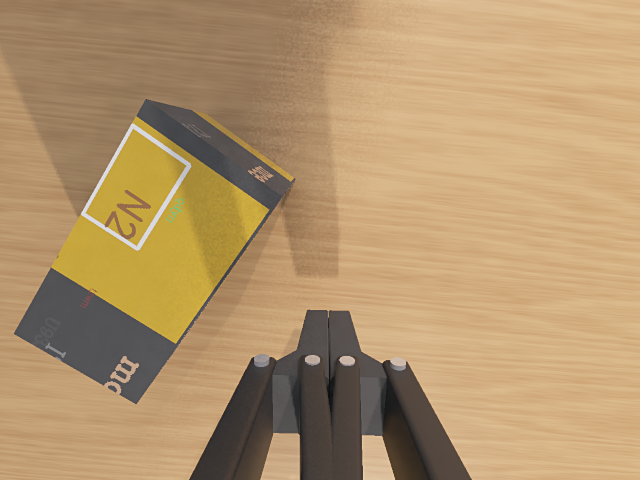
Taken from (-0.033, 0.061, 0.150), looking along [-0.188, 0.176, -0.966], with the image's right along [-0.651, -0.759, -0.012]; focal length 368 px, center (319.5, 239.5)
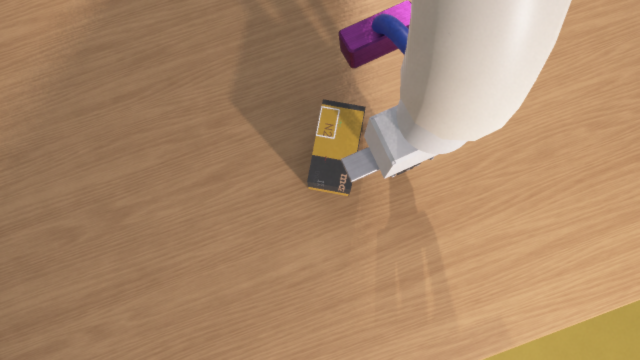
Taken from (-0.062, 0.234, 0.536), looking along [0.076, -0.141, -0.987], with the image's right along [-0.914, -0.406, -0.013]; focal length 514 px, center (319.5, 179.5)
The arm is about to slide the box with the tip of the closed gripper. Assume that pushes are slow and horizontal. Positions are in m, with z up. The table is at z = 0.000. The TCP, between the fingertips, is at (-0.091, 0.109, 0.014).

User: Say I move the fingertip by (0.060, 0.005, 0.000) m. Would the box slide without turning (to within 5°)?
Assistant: No.

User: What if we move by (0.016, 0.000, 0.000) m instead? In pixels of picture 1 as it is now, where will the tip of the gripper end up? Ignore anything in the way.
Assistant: (301, 305)
